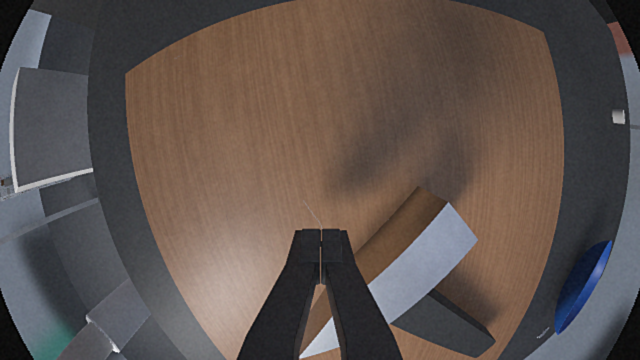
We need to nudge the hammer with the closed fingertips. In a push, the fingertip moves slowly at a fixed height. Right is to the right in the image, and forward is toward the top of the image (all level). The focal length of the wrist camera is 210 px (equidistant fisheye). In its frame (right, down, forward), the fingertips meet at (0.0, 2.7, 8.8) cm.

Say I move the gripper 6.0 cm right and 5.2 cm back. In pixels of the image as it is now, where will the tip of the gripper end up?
(421, 310)

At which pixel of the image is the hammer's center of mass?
(391, 285)

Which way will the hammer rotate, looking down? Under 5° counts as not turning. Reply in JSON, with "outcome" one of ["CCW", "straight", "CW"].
{"outcome": "straight"}

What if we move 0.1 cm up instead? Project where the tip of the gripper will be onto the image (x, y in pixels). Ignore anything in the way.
(321, 243)
